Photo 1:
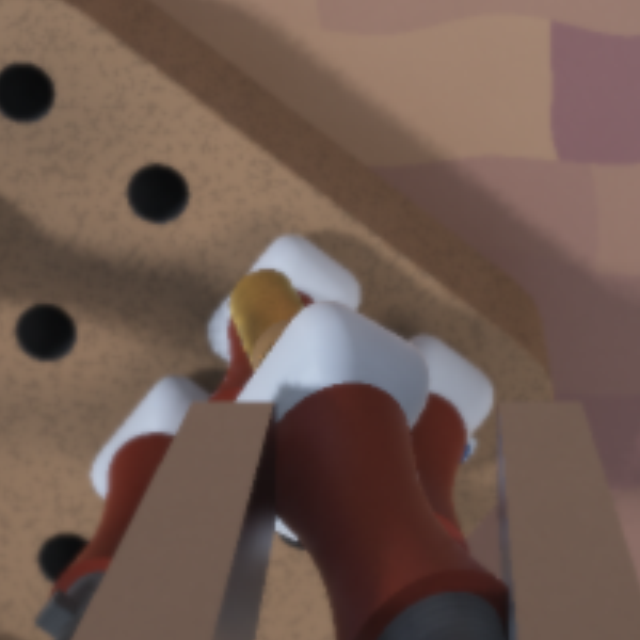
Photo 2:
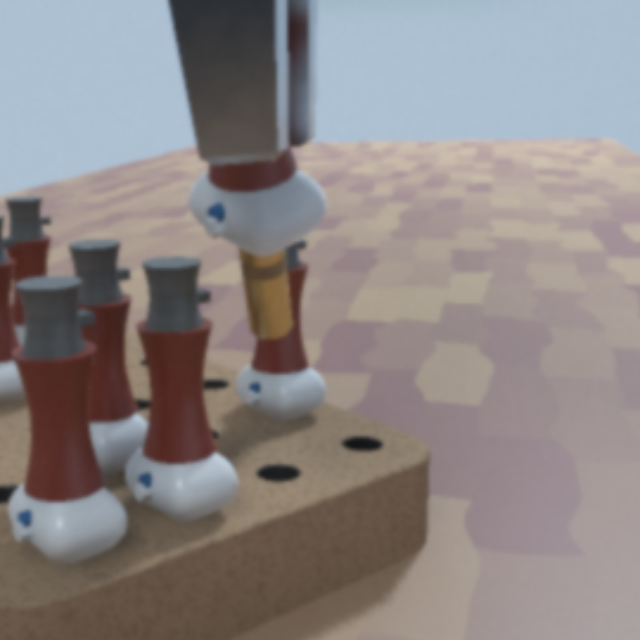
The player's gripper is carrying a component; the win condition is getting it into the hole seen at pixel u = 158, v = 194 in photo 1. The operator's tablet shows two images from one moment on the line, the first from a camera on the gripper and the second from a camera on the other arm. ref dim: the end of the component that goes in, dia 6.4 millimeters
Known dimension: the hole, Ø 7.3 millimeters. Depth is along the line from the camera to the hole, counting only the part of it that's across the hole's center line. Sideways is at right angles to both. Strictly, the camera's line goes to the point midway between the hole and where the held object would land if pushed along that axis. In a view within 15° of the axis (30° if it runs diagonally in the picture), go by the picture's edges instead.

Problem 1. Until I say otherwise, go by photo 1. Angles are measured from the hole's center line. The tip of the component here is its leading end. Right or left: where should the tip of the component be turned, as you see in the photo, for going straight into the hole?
right
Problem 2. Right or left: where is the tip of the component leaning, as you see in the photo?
left
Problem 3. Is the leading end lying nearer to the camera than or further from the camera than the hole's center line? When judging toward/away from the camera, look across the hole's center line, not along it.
nearer
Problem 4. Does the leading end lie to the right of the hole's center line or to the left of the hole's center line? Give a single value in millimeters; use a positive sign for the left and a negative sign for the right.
-15
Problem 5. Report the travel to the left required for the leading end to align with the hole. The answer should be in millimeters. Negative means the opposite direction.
+15
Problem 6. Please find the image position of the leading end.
(261, 298)
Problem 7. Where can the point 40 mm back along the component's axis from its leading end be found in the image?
(400, 591)
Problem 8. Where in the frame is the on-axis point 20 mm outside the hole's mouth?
(111, 269)
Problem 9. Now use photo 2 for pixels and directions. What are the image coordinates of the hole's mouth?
(278, 472)
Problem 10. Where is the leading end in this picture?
(270, 327)
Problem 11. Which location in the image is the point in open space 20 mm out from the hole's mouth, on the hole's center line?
(277, 362)
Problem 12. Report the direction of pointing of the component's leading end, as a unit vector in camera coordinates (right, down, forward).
[0.14, 0.80, 0.58]
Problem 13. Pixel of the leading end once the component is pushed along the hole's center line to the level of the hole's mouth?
(273, 519)
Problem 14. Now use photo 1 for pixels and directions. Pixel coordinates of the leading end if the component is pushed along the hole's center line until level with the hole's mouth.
(301, 174)
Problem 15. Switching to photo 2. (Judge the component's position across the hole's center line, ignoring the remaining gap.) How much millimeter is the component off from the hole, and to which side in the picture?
1 mm to the left
